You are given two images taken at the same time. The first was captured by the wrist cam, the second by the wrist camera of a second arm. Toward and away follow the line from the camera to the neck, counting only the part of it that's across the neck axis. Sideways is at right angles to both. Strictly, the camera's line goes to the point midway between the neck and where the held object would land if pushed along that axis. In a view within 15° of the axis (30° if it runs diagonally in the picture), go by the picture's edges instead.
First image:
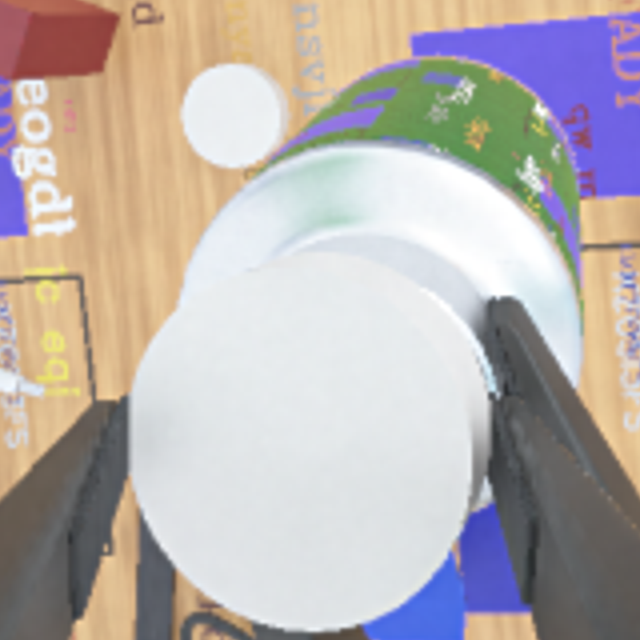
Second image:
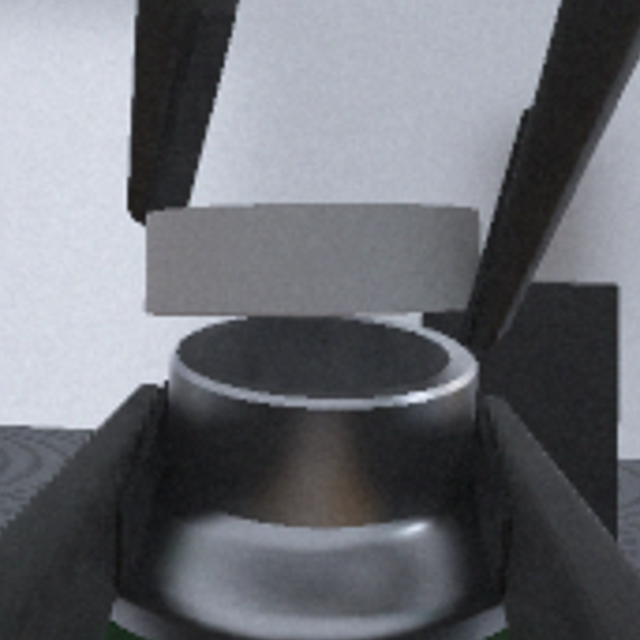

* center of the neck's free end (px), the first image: (349, 408)
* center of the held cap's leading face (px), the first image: (327, 419)
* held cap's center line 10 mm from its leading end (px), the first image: (301, 441)
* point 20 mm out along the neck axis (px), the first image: (319, 483)
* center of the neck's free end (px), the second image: (325, 350)
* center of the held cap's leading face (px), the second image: (316, 309)
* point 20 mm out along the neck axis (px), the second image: (333, 207)
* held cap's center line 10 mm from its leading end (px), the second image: (315, 237)
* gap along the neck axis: 5.2 mm
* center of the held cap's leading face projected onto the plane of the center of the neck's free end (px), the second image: (314, 346)
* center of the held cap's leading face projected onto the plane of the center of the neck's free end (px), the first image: (335, 401)
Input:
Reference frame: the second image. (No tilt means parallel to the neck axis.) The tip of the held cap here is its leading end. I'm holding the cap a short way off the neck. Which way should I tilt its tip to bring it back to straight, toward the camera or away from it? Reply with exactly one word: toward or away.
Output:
away
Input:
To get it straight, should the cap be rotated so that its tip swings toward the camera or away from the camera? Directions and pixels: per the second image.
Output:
Away from the camera
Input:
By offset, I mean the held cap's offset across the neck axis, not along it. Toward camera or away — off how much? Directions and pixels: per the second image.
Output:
1.6 mm away from the camera.
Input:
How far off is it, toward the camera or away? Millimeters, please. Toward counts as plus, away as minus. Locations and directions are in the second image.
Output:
-1.6 mm
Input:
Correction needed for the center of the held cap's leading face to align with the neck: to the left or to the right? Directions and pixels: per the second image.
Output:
right
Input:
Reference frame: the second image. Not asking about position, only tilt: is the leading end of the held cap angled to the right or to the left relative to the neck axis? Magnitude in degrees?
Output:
3° right
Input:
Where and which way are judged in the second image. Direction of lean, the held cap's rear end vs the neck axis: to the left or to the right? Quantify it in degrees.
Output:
3° left
